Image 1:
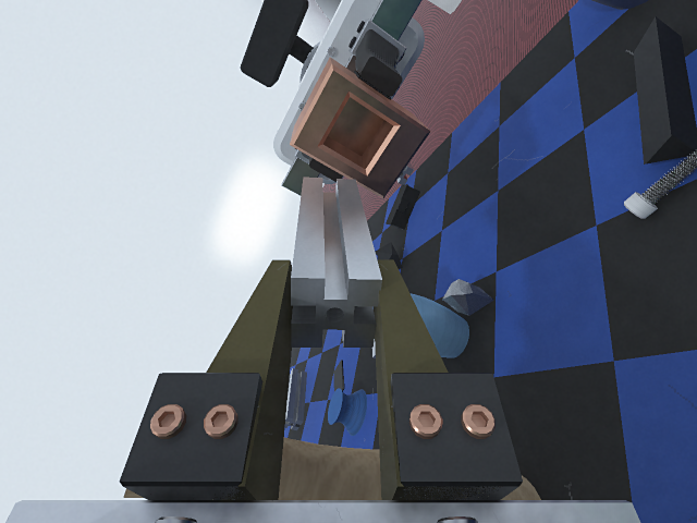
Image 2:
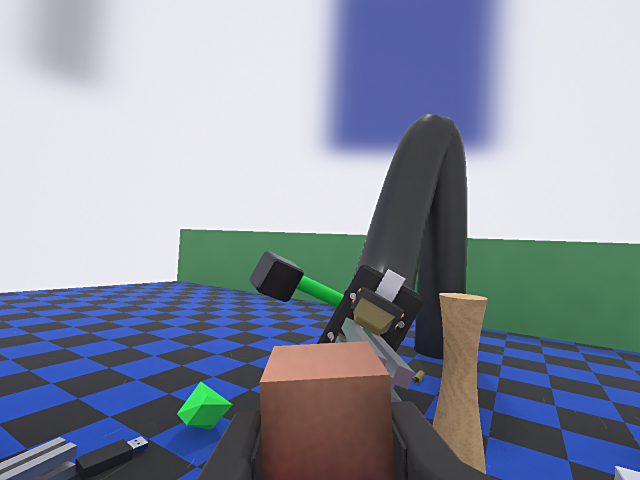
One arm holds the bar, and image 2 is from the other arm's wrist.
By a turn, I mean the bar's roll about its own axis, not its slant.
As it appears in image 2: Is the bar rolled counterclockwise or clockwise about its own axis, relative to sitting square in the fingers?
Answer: counterclockwise

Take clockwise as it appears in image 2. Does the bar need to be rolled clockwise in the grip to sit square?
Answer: yes

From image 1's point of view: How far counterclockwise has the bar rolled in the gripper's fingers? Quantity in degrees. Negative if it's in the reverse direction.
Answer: -4

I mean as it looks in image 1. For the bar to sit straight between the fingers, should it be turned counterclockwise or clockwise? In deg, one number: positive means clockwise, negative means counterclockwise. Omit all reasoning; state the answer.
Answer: -4
